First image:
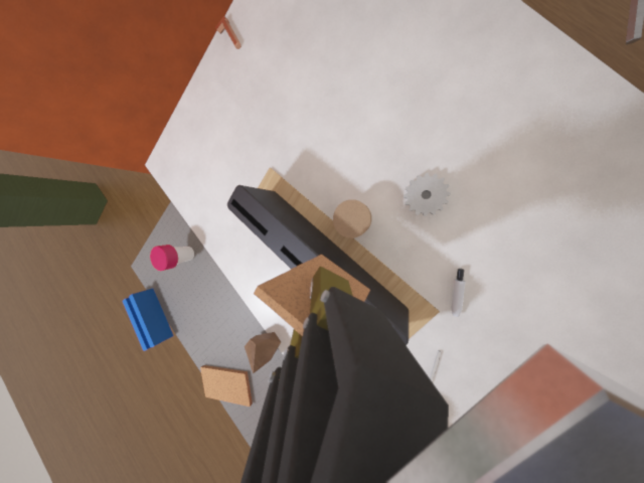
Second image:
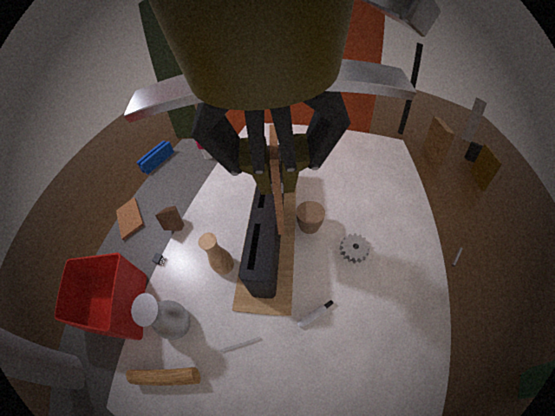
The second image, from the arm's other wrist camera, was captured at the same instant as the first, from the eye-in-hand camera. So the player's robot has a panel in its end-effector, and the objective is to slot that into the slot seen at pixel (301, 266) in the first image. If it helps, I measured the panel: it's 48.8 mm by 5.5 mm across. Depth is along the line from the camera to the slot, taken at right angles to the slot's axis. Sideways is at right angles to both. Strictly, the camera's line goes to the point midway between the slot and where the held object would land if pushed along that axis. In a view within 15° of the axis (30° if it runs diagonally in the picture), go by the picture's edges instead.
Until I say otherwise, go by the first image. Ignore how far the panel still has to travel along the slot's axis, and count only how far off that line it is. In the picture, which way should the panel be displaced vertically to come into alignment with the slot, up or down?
Up

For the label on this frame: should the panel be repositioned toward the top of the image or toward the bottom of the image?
Top

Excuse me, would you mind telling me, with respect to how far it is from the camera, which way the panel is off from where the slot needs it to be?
Too near the camera

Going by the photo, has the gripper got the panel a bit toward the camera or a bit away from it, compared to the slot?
A bit toward the camera, 30.6 mm.

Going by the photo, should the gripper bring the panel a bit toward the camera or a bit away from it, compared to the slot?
A bit away from the camera, 30.6 mm.

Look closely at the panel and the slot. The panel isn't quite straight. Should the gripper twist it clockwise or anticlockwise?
clockwise

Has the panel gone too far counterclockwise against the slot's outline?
Yes

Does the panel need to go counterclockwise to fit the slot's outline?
No
